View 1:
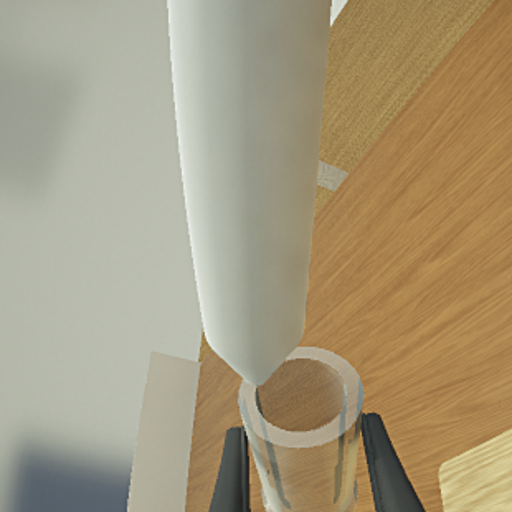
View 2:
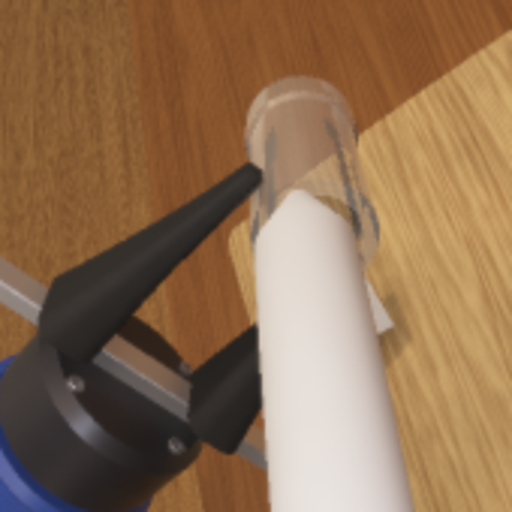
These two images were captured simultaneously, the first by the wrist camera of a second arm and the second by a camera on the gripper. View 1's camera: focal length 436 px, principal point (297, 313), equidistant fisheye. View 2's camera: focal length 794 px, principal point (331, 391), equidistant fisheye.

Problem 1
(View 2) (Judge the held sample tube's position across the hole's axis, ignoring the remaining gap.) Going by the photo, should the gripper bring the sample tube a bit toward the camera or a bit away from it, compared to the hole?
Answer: A bit away from the camera, 11.1 mm.

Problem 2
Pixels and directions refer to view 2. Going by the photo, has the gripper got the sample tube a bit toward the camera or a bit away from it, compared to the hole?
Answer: A bit toward the camera, 11.1 mm.

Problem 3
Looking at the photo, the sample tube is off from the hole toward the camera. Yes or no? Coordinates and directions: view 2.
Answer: Yes

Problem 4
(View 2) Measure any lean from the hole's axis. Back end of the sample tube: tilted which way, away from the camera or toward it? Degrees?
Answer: Away from the camera, 7°

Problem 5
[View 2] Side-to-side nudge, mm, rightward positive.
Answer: 2.7 mm
